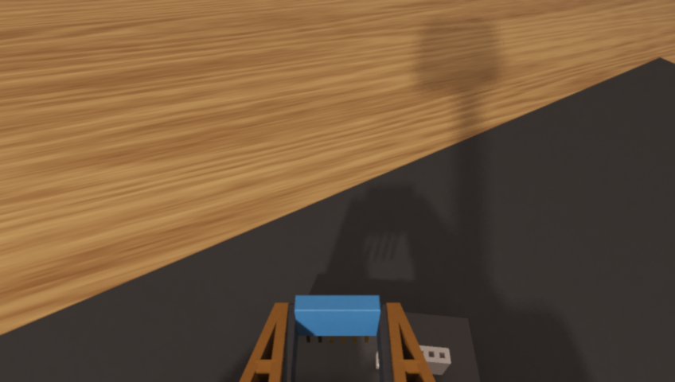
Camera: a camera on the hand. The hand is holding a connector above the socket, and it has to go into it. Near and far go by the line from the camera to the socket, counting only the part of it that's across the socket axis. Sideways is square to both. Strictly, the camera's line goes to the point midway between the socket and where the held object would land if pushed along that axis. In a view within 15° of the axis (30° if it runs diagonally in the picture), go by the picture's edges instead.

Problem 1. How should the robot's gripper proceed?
Tilt the connector's back end 4 degrees right and 4 degrees away from the camera, pivoting on its bottom. Twist it 3 degrees clockwise, as seen from its back end. Shift the connector 23 mm right and 11 mm away from the camera. Then slide it straight in.

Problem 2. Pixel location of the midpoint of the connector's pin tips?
[337, 340]

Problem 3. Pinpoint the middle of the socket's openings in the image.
[415, 352]

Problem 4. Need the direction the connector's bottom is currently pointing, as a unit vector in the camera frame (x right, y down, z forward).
[0.00, 0.68, 0.73]

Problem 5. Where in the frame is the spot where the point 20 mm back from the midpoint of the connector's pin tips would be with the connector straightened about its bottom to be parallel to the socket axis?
[343, 309]

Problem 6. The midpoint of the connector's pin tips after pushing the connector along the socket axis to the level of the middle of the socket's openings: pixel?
[335, 350]
